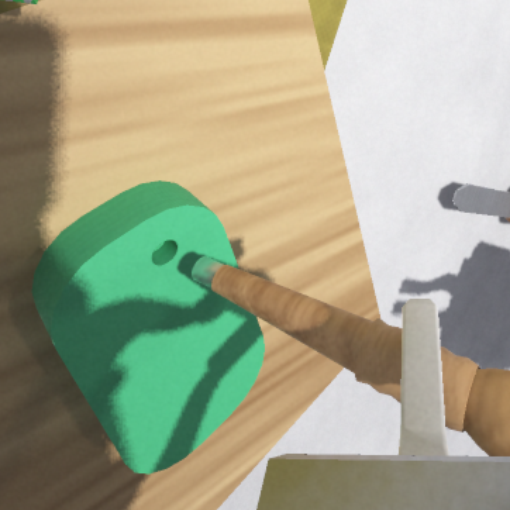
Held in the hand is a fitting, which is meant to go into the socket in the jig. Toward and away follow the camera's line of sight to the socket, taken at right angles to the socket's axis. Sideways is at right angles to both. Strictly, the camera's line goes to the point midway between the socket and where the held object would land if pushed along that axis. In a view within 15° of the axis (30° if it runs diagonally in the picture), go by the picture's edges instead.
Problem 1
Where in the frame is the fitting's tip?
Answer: (199, 267)

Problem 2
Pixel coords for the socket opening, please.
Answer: (165, 253)

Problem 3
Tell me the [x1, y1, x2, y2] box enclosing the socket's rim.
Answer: [152, 240, 177, 265]

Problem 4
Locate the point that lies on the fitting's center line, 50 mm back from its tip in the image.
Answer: (488, 406)

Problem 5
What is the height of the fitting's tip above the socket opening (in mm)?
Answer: 5 mm

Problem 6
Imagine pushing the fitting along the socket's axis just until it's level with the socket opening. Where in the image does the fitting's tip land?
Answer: (186, 253)

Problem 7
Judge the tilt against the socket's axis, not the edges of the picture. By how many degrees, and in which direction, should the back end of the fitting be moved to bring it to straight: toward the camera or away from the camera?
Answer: 11°, toward the camera

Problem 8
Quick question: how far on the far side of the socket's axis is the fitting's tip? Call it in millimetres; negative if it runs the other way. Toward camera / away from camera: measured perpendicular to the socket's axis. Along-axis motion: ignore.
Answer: 3

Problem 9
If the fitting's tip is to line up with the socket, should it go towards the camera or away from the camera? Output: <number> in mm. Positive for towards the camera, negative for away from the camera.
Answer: 3

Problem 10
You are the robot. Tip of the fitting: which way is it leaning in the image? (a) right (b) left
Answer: b
